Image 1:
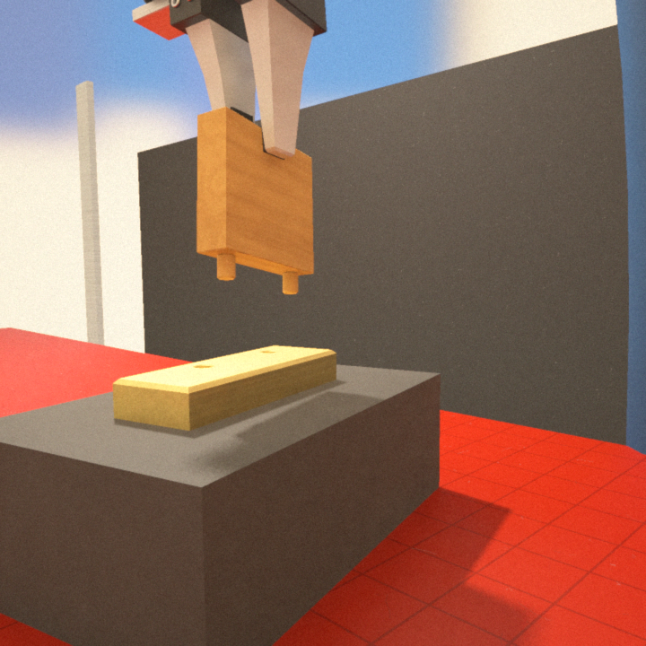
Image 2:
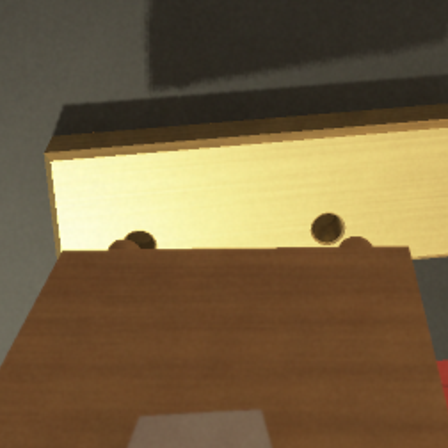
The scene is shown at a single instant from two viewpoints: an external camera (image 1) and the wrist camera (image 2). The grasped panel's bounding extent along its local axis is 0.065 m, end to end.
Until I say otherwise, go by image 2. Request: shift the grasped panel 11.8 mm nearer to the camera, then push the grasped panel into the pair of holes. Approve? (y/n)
No. That move goes the wrong way. Swing the grasped panel's back end 10 deg to the right and 5 deg nearer to the camera, pivoting on its leading end. Shift the grasped panel 11.8 mm further from the camera. Then slide it straight in.

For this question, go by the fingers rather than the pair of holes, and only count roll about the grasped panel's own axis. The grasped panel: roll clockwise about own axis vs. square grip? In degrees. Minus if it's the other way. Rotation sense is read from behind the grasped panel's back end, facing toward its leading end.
0
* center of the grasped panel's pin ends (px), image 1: x=260, y=286
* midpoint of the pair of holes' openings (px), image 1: x=238, y=358
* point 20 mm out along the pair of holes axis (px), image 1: x=237, y=312
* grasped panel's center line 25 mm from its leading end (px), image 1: x=260, y=228
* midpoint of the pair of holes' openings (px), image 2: x=234, y=237
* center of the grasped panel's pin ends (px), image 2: x=238, y=251
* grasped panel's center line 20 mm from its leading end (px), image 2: x=229, y=315
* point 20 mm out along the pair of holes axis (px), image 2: x=241, y=277
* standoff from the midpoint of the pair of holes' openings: 31.3 mm
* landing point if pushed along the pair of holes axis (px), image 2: x=227, y=192
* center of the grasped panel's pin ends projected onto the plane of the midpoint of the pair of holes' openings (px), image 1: x=262, y=360

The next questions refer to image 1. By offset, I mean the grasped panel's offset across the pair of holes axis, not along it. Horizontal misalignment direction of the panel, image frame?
right
